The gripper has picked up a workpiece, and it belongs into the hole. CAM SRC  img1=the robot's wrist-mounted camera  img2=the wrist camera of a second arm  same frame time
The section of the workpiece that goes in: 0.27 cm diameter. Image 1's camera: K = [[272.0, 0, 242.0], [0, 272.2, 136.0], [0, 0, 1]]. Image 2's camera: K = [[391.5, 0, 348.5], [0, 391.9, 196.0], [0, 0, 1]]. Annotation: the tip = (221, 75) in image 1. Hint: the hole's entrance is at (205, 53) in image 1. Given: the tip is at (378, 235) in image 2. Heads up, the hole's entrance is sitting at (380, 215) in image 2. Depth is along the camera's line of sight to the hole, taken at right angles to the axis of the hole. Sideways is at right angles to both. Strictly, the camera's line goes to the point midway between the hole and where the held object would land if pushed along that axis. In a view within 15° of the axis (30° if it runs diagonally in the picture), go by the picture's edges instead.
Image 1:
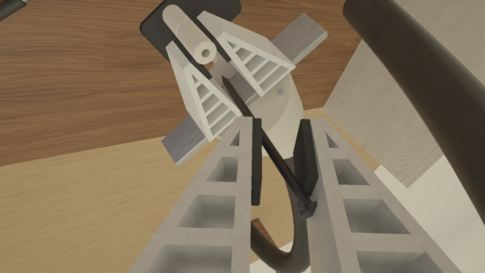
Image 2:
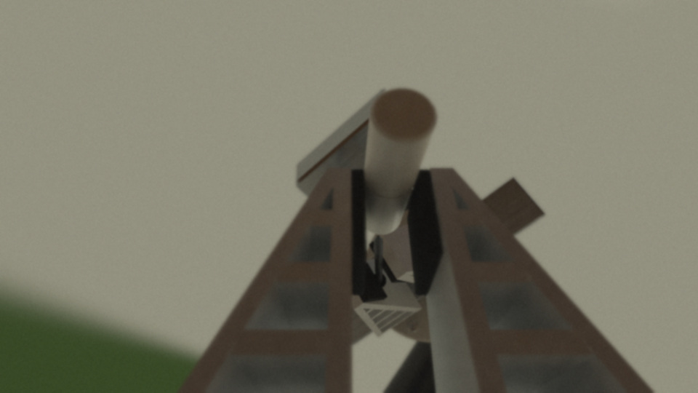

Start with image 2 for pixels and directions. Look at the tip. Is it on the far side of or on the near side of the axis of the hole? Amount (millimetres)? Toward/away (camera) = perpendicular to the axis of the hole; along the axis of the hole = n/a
1.0 mm to the far side
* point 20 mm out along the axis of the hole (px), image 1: (230, 81)
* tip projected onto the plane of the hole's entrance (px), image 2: (384, 212)
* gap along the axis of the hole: 16.0 mm
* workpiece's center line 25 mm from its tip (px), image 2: (378, 261)
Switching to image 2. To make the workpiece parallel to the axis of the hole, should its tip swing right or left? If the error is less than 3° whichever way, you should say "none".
right
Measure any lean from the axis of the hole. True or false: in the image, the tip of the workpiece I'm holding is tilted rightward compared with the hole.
False
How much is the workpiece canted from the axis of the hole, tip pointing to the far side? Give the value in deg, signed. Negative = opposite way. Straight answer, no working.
-1.4
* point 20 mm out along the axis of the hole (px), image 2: (374, 243)
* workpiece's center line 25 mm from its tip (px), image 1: (255, 125)
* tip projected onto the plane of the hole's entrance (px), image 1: (202, 53)
